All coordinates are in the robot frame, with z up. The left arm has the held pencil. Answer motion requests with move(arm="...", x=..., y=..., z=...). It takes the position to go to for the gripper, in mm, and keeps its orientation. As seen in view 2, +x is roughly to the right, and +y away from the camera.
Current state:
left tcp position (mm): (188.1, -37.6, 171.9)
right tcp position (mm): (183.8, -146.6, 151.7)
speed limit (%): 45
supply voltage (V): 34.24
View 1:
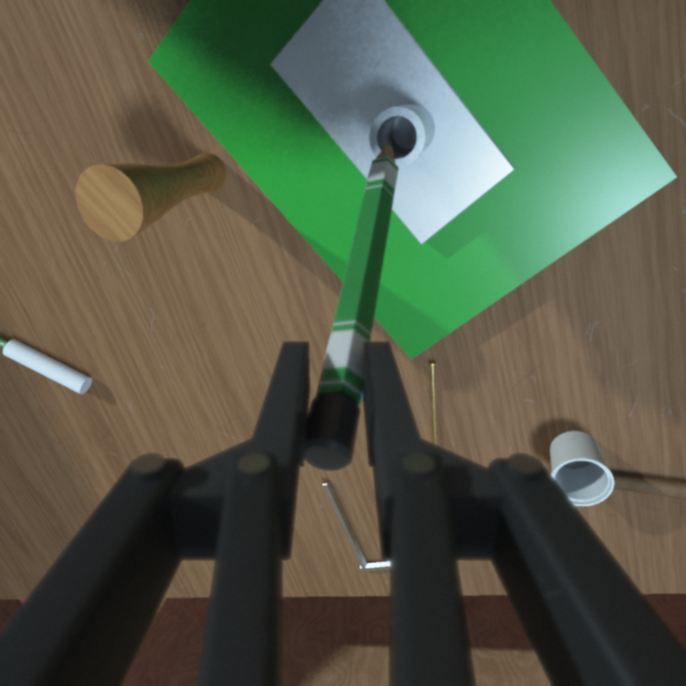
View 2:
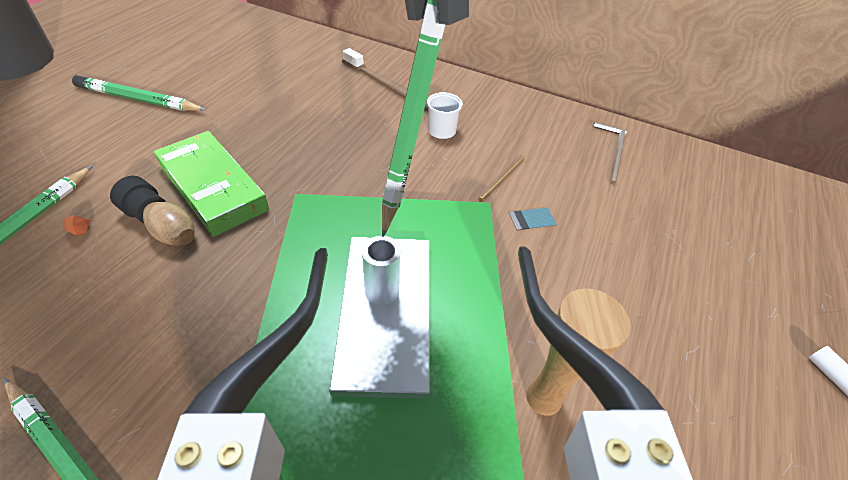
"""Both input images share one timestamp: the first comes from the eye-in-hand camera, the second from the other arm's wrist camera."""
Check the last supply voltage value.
34.24 V
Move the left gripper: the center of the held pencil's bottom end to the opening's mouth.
move(arm="left", x=187.0, y=-37.4, z=160.1)
